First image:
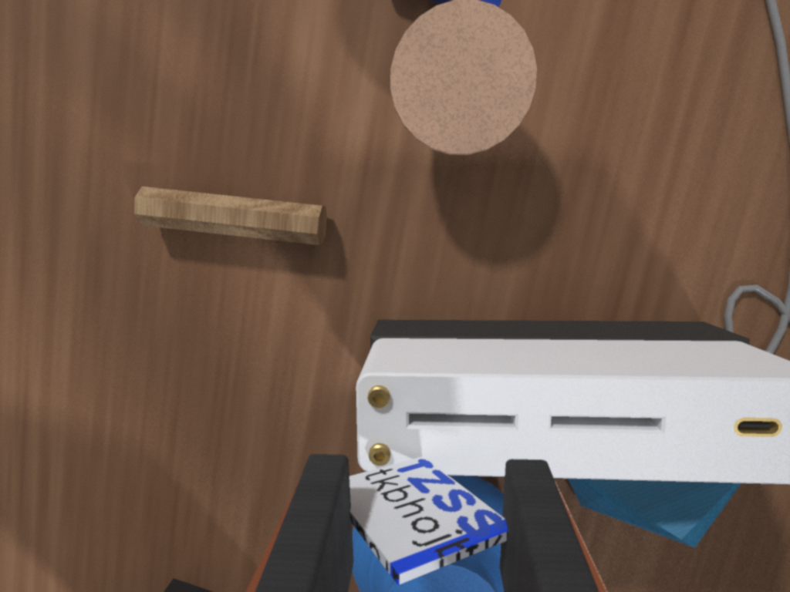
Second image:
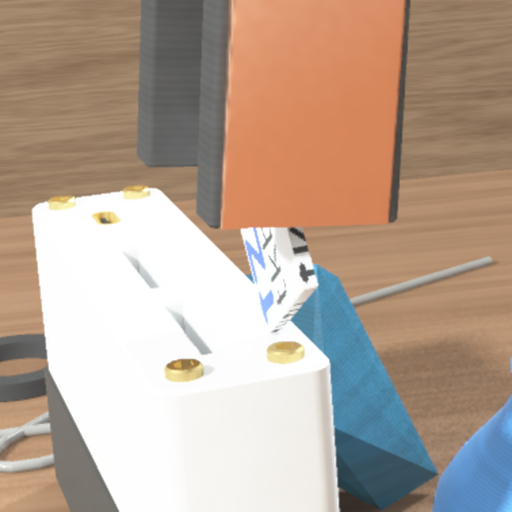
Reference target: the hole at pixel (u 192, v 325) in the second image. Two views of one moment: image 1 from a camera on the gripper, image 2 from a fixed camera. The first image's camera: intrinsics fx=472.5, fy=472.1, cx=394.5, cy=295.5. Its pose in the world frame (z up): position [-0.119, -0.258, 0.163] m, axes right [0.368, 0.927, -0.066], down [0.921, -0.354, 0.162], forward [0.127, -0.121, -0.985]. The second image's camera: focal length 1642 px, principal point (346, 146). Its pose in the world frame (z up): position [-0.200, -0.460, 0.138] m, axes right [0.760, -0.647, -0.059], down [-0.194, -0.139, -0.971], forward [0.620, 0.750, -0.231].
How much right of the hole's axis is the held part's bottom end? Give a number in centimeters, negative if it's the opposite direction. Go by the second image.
1.4
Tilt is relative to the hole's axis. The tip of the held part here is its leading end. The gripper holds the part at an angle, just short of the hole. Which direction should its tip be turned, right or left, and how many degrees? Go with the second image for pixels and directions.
Left, 10 degrees
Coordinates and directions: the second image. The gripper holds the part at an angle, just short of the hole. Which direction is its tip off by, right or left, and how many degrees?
Right, 10 degrees
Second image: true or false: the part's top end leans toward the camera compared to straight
false
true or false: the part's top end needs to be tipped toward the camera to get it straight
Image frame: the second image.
true
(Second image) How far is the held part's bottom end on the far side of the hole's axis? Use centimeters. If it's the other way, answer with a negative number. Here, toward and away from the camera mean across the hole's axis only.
-1.6
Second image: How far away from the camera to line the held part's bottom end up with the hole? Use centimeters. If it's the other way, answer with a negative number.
1.6
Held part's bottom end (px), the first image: (377, 472)
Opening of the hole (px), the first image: (461, 421)
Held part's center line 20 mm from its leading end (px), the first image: (423, 517)
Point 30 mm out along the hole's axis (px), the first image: (474, 495)
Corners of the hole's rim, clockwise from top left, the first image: (408, 414), (515, 416), (515, 428), (408, 426)
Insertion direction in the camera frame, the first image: [0.07, -0.16, 0.98]
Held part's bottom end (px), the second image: (291, 311)
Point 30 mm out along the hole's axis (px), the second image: (175, 127)
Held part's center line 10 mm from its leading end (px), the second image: (274, 243)
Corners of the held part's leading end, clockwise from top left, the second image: (303, 290), (318, 287), (281, 331), (267, 334)
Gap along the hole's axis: 0.6 cm
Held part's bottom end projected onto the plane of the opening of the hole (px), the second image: (295, 355)
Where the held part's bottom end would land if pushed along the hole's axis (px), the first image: (380, 458)
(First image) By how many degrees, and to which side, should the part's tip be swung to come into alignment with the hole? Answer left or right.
32 degrees, right
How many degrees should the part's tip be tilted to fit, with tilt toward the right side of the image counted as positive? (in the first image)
32°
